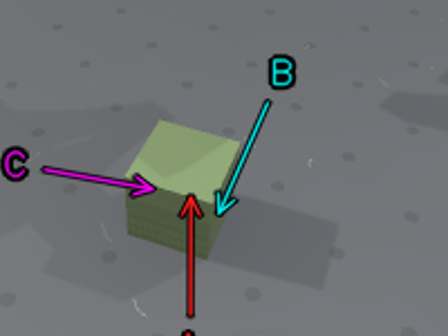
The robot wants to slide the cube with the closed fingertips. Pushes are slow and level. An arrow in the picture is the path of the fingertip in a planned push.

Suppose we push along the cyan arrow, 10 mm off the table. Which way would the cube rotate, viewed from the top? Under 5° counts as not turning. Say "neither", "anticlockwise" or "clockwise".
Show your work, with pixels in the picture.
The push goes from (267, 102) to (219, 212).
In the picture, it goes mostly down.
The center of mass is at (182, 189). Projected to the push's height, it's at (182, 195).
The push's line passes right of the center of mass.
Pushing down, right of the center of mass, turns it clockwise.
Answer: clockwise
